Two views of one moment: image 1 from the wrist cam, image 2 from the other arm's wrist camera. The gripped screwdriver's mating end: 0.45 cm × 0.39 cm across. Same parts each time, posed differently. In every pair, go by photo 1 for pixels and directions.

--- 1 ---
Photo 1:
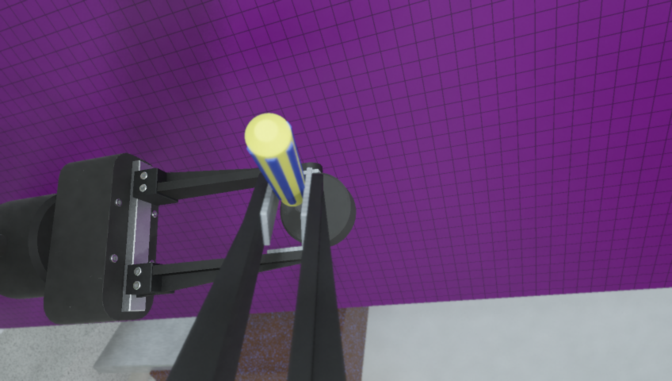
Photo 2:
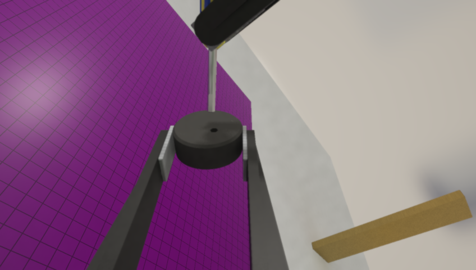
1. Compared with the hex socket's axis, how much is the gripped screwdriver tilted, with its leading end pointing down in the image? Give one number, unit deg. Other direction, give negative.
-3
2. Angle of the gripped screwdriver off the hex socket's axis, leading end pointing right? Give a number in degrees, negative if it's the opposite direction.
-14
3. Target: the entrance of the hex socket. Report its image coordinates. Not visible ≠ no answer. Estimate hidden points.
(306, 215)
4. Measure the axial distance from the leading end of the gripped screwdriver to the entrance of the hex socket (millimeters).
11.9 mm

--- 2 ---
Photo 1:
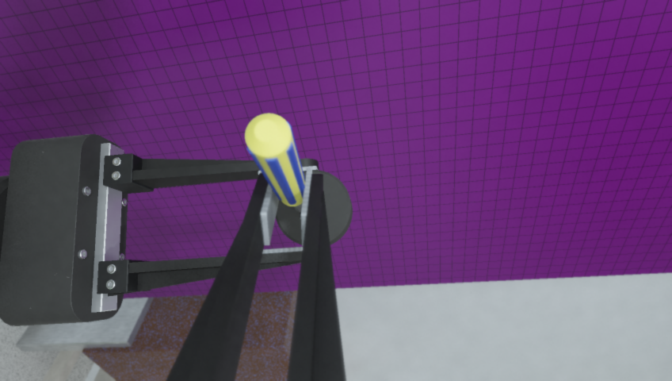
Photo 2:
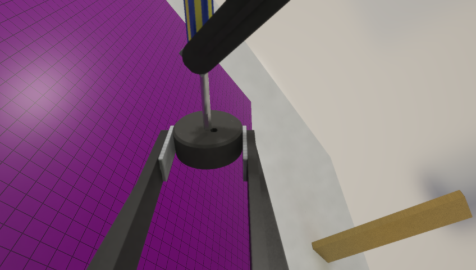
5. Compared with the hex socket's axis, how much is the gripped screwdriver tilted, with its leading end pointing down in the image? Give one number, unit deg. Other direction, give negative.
1
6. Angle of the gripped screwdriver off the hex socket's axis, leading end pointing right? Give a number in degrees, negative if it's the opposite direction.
-6
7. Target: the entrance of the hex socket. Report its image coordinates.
(303, 215)
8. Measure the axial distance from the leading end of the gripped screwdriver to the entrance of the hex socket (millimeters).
1.8 mm

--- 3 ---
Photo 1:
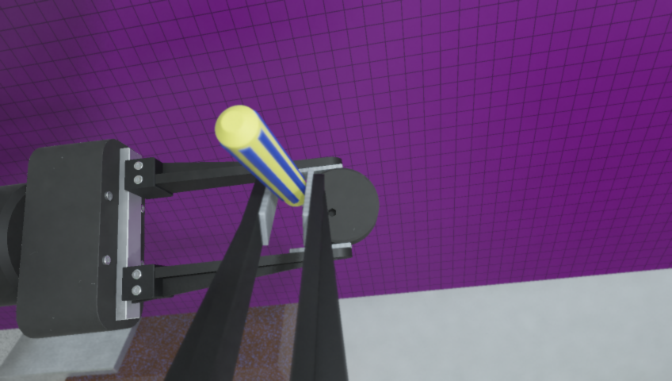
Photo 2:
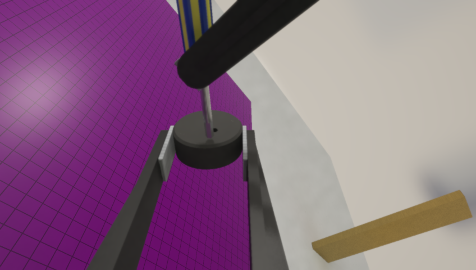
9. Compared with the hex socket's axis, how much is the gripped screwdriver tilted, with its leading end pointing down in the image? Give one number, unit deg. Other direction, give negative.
1
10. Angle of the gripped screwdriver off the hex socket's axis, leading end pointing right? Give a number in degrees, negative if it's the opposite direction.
4
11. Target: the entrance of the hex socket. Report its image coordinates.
(332, 212)
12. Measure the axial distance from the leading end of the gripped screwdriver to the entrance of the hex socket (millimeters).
2.7 mm

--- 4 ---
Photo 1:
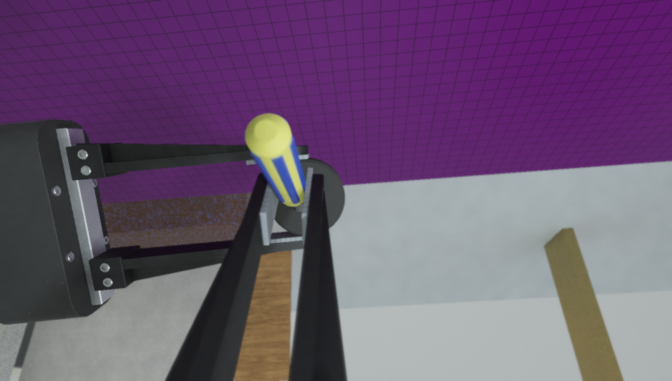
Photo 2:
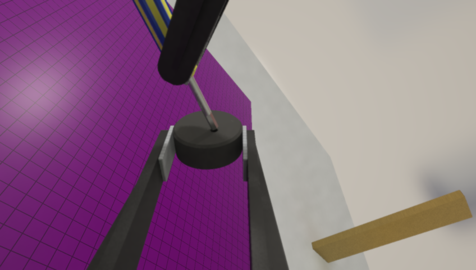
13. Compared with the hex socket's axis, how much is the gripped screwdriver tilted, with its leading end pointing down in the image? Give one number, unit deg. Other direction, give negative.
21
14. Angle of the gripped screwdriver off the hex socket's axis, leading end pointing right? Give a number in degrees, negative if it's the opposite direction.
1
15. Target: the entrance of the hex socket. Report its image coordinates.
(297, 207)
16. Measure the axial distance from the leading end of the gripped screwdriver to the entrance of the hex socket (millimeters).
0.8 mm
